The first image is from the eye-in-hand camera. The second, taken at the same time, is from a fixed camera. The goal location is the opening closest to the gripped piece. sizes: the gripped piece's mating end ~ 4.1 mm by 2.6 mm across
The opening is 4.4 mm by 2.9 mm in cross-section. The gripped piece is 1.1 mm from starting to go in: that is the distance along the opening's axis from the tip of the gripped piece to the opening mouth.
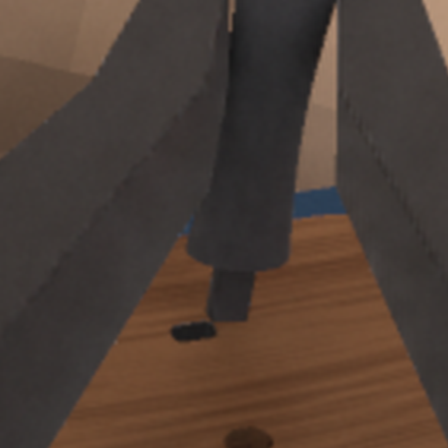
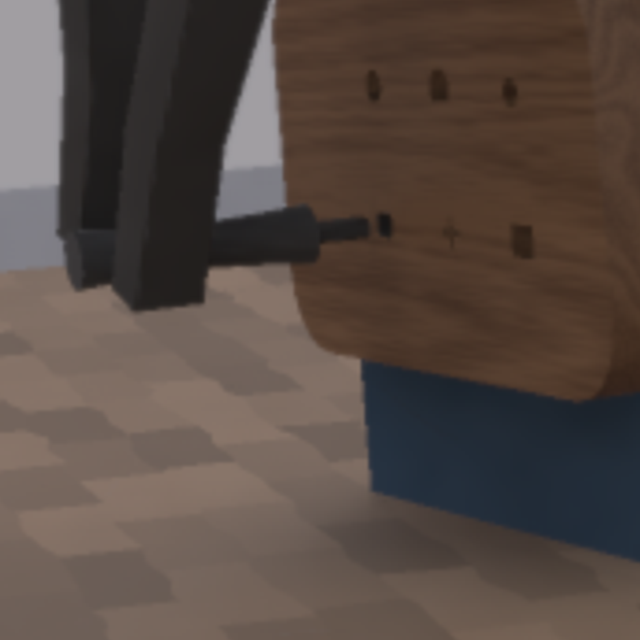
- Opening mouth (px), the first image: (193, 331)
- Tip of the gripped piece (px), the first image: (226, 315)
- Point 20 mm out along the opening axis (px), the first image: (192, 160)
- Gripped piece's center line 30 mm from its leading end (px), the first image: (276, 44)
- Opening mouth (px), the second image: (384, 225)
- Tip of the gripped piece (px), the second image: (365, 226)
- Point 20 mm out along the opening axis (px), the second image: (243, 242)
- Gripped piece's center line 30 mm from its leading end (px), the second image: (140, 253)
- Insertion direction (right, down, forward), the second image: [0.92, -0.05, 0.38]
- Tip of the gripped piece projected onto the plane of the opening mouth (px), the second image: (373, 226)
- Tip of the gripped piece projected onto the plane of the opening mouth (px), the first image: (226, 324)
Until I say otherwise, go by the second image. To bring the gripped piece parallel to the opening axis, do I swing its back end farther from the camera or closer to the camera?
Closer
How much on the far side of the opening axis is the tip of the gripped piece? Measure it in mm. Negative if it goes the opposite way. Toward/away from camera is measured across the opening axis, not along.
3.5
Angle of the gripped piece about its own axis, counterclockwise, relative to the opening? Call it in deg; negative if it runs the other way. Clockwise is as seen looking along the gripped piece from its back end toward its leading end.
-2
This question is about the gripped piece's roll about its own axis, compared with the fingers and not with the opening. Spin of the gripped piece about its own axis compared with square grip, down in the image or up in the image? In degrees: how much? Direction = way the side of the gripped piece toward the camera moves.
Up, 20°
